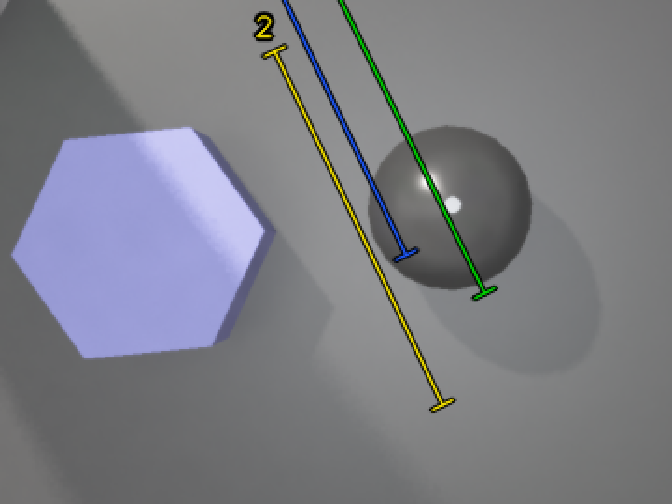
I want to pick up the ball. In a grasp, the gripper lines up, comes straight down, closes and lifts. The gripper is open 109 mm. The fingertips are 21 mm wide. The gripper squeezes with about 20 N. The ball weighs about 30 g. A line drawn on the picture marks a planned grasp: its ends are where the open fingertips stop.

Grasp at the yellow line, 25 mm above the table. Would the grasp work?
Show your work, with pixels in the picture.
Open fingertips: [274, 51] and [442, 404]
Way in: clear.
The fingers overlap it by 15 mm from their tips.
They only catch its edge, so the first finger pushes it aside.
Answer: No.
